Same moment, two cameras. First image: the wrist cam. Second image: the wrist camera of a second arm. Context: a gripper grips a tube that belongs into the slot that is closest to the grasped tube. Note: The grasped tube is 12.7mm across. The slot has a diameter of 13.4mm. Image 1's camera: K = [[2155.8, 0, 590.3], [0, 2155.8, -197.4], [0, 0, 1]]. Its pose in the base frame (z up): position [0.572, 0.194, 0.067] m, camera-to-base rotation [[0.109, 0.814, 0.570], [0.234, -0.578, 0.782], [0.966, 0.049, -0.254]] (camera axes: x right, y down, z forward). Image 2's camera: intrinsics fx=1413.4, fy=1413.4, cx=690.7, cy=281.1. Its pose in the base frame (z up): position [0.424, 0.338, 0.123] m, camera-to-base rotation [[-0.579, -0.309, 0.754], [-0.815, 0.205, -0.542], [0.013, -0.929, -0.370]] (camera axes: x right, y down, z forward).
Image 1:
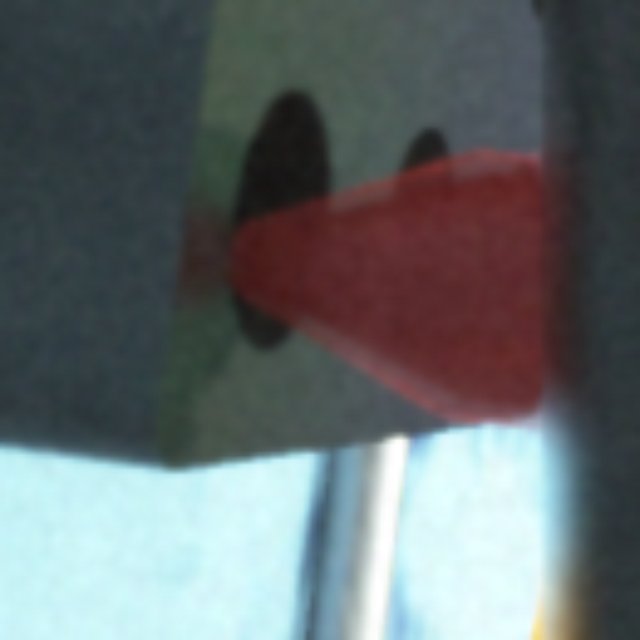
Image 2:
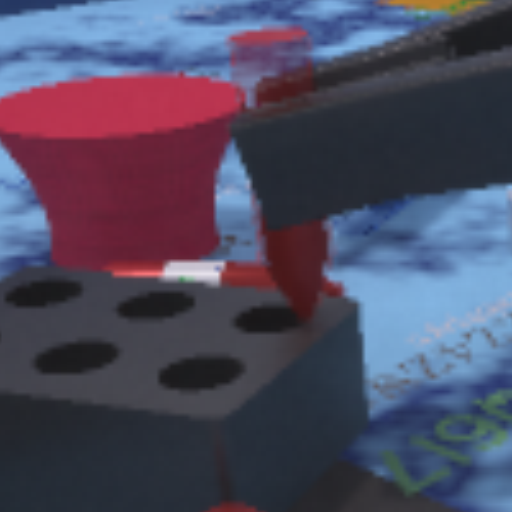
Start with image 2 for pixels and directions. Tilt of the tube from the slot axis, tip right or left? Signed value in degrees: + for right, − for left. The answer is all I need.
2
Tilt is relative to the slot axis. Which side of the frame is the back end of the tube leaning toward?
Left
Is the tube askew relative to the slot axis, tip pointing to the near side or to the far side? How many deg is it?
Near side, 1°
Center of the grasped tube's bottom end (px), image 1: (241, 257)
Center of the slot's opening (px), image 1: (283, 218)
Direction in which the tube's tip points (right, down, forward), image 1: [-0.97, -0.06, 0.21]
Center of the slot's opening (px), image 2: (272, 318)
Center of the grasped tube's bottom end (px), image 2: (305, 315)
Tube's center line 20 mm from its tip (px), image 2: (291, 207)
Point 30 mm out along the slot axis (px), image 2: (254, 153)
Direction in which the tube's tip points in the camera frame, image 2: [0.03, 0.93, 0.36]
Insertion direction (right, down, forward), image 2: [-0.01, 0.93, 0.37]
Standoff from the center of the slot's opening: 0.0002 m
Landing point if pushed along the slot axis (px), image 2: (305, 317)
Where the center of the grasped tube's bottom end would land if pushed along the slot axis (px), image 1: (237, 256)
